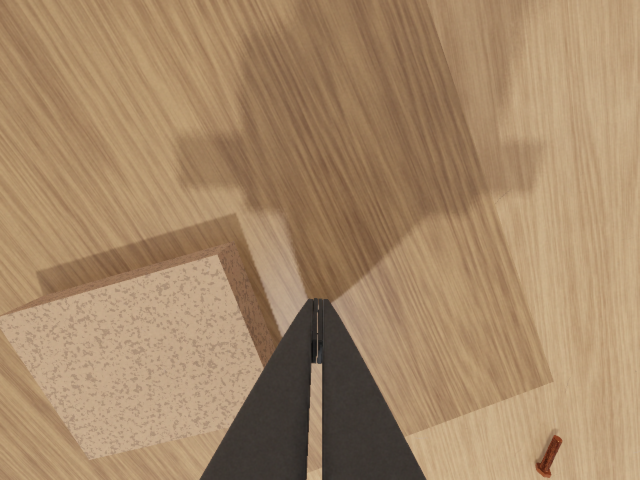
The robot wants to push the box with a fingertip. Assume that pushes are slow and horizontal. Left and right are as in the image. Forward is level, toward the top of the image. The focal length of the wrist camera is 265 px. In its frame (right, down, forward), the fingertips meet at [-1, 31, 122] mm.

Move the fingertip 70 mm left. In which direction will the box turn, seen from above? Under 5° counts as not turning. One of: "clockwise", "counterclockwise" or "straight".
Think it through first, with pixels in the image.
The push goes from [318, 308] to [166, 308].
In the image, it goes mostly left.
The center of mass is at [159, 353]. Projected to the push's height, it's at [163, 348].
The push's line passes above the center of mass.
Pushing left, above the center of mass, turns it counterclockwise.
Answer: counterclockwise
